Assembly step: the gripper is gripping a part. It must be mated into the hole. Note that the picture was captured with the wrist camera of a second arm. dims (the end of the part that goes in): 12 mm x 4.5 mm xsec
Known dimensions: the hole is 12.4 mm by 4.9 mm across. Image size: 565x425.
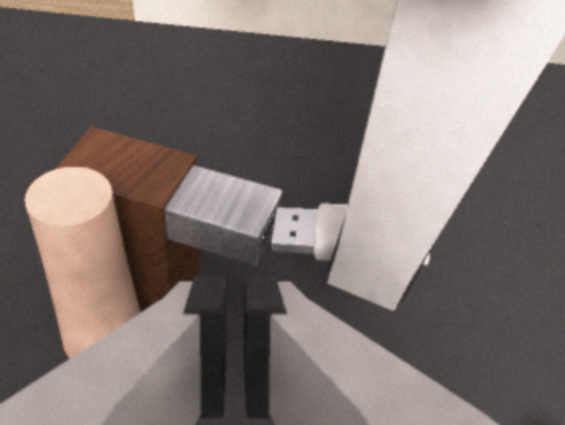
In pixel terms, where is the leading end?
(274, 229)

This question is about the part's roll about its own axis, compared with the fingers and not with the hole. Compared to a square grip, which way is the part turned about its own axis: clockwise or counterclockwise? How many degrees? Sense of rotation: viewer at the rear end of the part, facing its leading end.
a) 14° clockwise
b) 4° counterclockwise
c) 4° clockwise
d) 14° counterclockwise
d

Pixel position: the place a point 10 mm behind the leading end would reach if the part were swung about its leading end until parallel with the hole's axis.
(308, 239)

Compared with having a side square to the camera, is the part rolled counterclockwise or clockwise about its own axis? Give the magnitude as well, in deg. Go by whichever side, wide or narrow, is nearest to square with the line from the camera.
33° clockwise

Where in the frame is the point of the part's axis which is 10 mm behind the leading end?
(310, 231)

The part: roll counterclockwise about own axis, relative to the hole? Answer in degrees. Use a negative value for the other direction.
13

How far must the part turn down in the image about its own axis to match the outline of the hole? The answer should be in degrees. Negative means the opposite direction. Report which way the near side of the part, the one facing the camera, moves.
-13

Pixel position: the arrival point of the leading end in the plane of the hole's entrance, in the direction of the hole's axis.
(267, 227)

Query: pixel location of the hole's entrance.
(269, 228)

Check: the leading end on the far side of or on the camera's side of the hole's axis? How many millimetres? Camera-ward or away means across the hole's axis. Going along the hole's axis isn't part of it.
Unclear from this view: somewhere between 8.0 mm to the camera's side and 4.0 mm to the far side. A closer look or another angle would help.

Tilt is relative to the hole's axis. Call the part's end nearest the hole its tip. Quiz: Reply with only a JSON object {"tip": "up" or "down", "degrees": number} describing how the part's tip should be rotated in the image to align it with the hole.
{"tip": "up", "degrees": 13}

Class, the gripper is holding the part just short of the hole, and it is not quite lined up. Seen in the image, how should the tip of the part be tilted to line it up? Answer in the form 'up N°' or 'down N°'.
up 13°

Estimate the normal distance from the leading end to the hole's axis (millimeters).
3.3
